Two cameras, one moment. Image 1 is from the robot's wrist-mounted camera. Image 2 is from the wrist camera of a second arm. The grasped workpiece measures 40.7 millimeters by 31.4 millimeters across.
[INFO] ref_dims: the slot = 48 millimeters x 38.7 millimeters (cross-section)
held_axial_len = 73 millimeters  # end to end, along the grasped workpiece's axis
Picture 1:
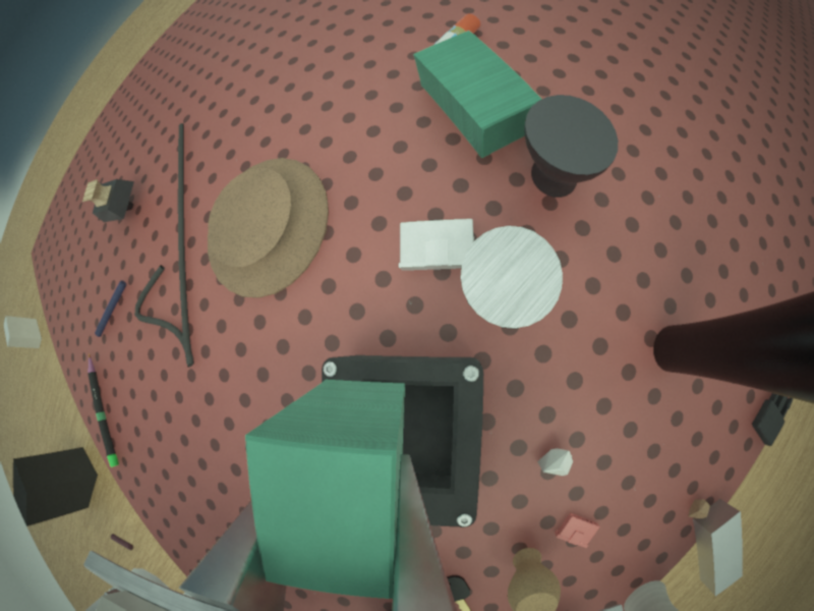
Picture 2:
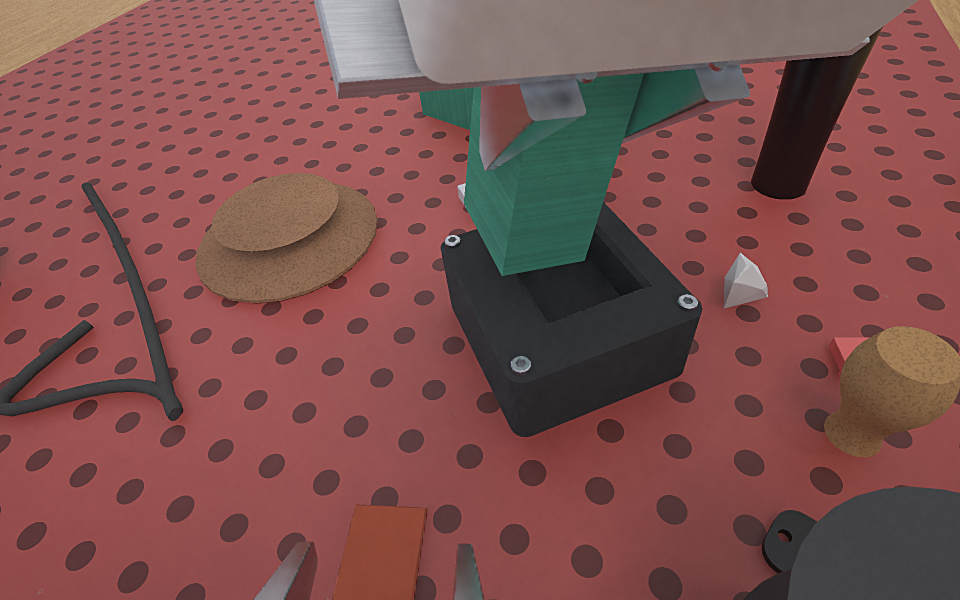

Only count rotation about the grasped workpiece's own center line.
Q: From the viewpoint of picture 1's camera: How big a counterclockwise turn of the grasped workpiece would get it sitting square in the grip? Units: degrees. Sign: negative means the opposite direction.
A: +1.6
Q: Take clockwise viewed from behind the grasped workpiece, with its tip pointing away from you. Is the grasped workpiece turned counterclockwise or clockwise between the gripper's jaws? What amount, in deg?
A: Clockwise, 1.6°
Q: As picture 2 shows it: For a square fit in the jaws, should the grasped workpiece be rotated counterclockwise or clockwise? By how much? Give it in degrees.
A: Counterclockwise, 1.6°
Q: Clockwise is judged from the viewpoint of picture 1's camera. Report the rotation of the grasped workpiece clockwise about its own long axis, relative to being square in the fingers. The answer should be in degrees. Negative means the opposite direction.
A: +1.6
